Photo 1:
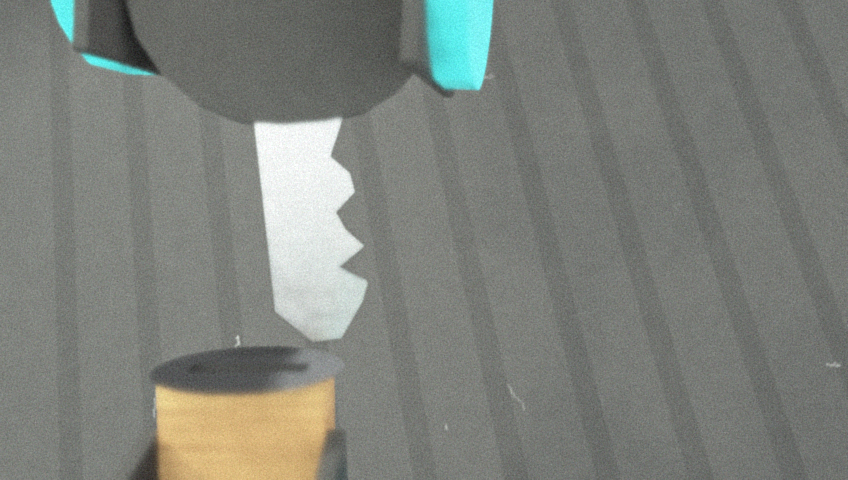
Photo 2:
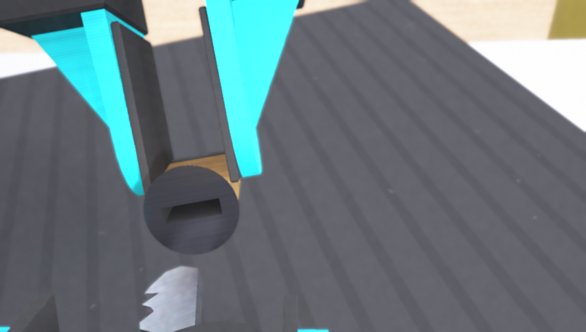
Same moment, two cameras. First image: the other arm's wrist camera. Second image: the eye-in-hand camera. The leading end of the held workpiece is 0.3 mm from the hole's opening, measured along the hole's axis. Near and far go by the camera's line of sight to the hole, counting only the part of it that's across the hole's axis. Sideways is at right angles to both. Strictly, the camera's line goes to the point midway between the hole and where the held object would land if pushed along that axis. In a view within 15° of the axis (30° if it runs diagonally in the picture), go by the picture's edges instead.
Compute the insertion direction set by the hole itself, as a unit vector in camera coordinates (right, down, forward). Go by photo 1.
[0.00, 1.00, 0.08]

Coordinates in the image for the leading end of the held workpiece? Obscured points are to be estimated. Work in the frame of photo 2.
(175, 274)

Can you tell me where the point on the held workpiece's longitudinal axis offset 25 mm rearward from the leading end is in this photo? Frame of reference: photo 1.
(296, 48)

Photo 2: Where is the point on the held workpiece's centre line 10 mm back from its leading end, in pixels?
(170, 308)

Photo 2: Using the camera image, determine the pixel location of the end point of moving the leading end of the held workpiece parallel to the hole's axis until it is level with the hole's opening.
(176, 273)

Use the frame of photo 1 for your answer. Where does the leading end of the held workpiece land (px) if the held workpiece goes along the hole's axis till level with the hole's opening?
(326, 340)

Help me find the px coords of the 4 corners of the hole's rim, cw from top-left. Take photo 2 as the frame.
(160, 208), (219, 197), (222, 213), (164, 224)

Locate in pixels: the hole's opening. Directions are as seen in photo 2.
(191, 211)

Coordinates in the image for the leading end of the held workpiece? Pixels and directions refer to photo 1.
(326, 337)

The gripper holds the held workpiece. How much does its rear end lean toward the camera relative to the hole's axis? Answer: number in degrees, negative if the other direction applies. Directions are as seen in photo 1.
-1

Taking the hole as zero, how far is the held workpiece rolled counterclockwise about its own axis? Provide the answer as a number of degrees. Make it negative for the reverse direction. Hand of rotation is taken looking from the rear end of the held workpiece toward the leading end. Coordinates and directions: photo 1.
9

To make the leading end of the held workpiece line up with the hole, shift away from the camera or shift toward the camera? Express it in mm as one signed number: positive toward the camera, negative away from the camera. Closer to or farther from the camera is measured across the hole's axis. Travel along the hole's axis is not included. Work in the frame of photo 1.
8.5

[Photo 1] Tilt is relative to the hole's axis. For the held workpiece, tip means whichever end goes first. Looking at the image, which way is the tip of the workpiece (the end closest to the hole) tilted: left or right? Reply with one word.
right

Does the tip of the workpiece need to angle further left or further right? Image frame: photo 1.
Further left

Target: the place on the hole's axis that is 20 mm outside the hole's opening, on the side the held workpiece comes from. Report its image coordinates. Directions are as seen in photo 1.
(244, 98)

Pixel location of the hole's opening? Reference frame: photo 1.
(249, 368)

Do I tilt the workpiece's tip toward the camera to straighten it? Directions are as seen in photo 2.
Yes.
